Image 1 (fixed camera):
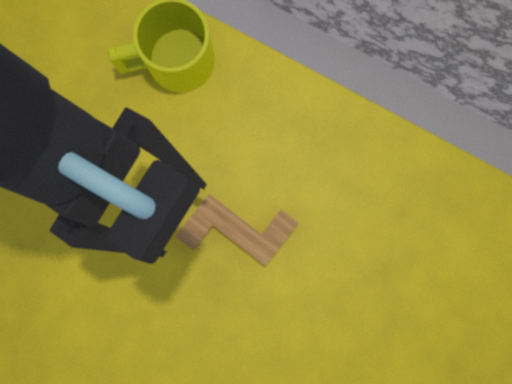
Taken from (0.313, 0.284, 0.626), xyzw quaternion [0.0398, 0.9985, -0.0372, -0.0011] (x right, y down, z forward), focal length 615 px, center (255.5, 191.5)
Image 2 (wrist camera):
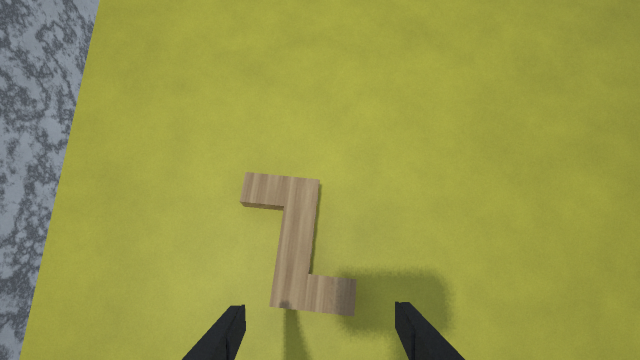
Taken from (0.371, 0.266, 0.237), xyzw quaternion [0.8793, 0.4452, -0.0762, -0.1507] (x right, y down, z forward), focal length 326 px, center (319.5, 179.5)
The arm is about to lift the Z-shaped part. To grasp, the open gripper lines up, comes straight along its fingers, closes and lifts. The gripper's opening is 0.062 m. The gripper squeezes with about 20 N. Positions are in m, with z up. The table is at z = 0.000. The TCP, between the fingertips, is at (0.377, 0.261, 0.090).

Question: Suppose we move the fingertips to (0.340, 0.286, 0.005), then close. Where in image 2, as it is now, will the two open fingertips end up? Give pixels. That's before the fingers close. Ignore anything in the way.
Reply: (273, 240) and (361, 239)

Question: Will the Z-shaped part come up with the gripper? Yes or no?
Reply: Yes
